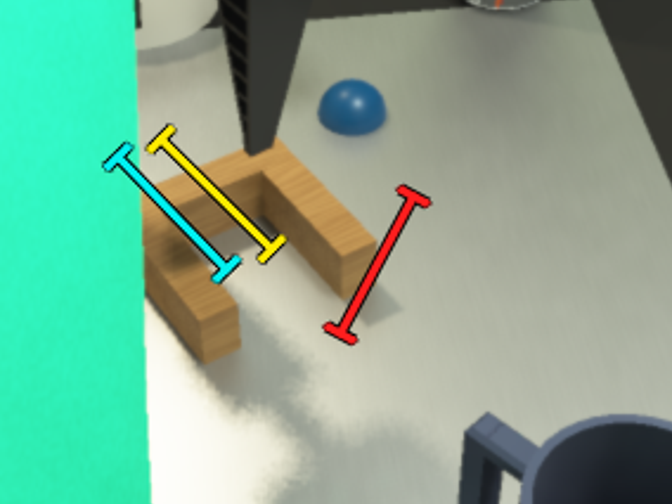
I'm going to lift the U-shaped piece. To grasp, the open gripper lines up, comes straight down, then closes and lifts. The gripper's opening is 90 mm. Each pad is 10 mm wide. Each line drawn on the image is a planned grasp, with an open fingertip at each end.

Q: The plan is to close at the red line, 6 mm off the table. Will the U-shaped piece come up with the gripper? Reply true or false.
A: false
